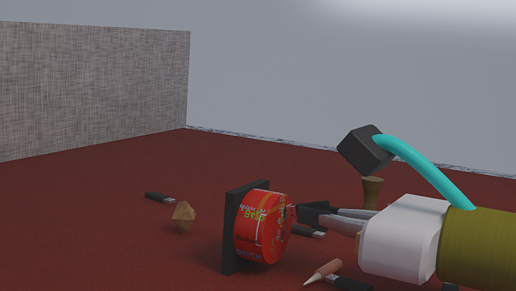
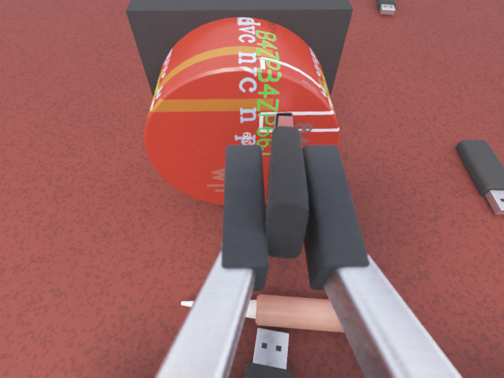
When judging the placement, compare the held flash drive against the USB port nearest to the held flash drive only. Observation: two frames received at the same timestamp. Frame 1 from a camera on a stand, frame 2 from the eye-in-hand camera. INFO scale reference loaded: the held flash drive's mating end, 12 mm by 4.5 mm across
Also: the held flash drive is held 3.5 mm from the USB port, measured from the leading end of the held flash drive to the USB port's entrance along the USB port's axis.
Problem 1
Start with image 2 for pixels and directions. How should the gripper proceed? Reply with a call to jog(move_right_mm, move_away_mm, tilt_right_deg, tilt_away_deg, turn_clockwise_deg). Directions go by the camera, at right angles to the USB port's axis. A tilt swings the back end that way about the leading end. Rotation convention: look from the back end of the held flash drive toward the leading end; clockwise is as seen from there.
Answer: jog(-0.2, 0.9, 3, 19, -1)
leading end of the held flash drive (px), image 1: [287, 212]
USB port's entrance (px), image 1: [284, 212]
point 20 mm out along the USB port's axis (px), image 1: [302, 216]
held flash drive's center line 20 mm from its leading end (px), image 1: [304, 210]
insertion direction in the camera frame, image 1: [-0.89, -0.15, 0.43]
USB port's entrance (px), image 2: [282, 128]
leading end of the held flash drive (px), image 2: [283, 133]
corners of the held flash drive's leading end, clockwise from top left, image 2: [278, 115], [292, 116], [288, 149], [275, 148]
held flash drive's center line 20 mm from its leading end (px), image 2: [284, 164]
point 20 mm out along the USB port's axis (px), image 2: [288, 173]
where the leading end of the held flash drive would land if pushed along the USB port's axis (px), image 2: [282, 126]
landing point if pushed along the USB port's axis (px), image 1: [284, 212]
